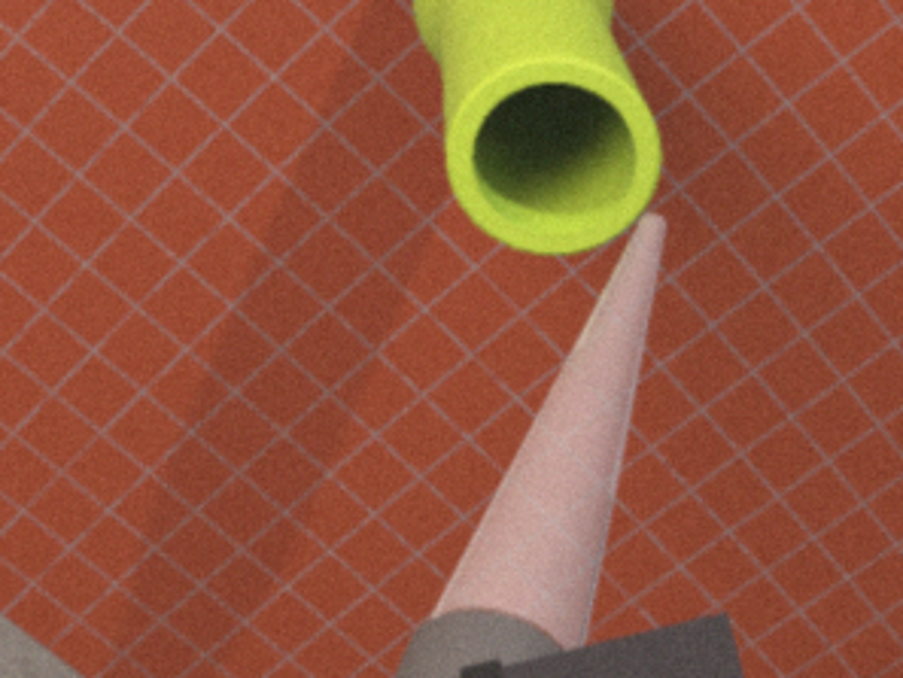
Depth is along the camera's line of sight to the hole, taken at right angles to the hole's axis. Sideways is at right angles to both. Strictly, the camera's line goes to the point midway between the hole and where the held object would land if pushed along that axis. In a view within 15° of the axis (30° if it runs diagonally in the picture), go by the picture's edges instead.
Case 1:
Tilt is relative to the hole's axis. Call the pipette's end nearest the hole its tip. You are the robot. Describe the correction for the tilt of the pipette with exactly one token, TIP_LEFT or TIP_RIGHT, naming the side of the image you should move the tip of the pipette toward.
TIP_LEFT

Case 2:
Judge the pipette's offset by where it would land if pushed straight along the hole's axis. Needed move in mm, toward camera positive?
7 mm

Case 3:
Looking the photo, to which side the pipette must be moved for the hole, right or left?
Left

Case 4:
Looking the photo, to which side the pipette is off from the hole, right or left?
Right

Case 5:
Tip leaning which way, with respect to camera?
Toward the camera.

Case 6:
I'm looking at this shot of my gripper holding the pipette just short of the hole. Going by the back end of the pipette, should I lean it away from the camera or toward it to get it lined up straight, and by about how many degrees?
Toward the camera, 9°
